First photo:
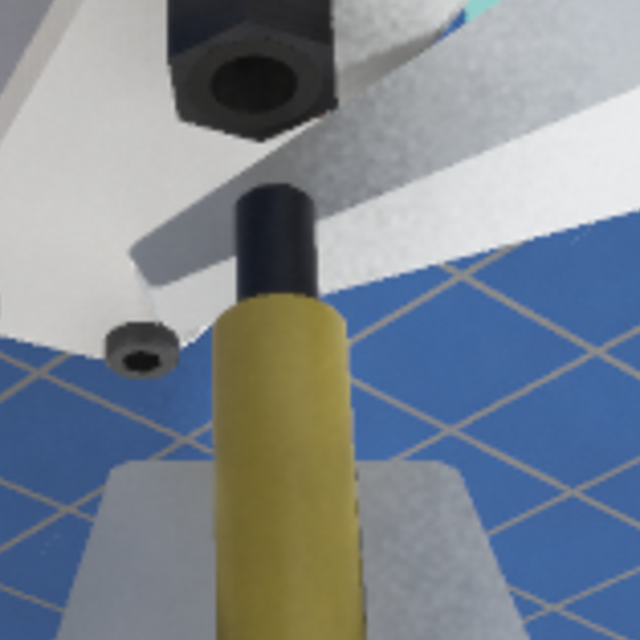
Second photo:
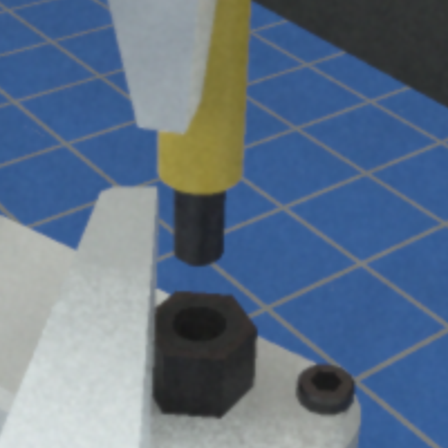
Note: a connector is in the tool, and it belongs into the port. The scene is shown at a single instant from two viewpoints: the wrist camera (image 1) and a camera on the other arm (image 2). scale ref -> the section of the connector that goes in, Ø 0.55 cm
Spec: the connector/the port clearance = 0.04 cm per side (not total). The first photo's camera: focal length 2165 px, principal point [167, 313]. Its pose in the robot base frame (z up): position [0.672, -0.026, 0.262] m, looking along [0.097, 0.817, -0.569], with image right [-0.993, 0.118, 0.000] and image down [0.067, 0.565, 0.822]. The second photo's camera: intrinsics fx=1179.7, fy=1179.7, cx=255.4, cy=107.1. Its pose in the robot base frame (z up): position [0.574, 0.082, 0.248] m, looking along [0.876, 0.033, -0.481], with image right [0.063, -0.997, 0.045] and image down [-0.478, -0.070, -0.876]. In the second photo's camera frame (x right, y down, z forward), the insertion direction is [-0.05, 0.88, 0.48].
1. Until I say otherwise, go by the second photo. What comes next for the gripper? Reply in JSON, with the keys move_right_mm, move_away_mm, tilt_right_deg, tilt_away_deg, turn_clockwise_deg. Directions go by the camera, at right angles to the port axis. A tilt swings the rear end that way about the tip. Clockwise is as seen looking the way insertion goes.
{"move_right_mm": 0.3, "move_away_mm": 1.1, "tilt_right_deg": 0, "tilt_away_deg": 0, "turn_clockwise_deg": 0}
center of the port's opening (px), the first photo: [253, 84]
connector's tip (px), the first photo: [274, 199]
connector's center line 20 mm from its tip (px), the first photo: [283, 450]
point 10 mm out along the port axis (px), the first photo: [257, 195]
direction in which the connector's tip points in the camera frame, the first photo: [0.00, -0.82, 0.57]
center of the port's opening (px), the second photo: [199, 323]
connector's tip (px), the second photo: [198, 256]
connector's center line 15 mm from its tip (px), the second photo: [201, 137]
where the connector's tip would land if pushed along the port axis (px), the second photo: [196, 330]
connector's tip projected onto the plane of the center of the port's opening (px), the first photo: [270, 85]
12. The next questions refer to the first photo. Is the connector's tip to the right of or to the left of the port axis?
right
